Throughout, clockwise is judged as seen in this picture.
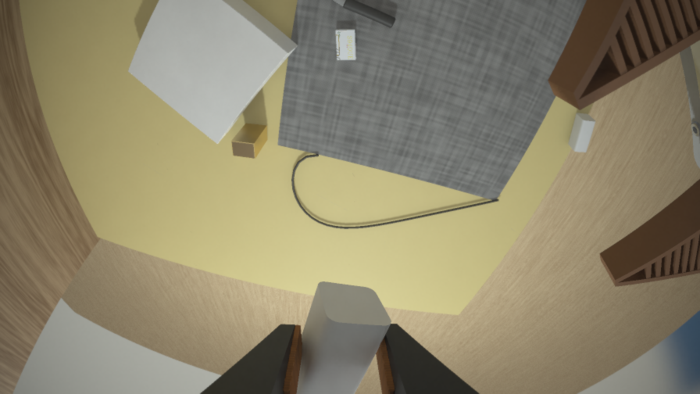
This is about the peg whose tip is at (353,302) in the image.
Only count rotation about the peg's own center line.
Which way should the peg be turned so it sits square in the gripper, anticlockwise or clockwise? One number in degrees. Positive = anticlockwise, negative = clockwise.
-13

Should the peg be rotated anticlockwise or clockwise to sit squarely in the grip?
clockwise
